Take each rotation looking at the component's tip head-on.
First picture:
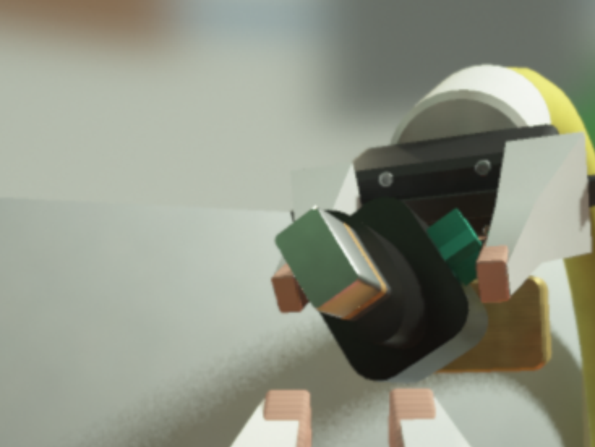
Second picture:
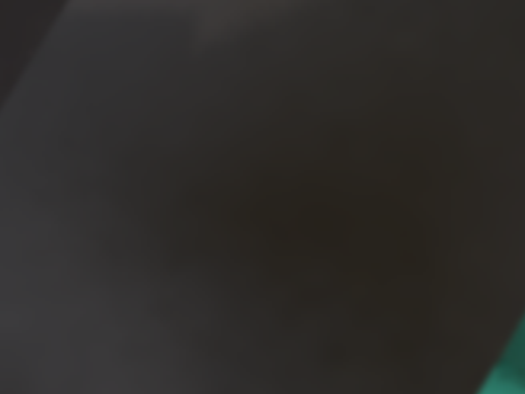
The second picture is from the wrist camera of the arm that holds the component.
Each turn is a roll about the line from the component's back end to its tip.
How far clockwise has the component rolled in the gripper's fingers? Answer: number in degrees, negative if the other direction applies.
-32

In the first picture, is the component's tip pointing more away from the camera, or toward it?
Toward
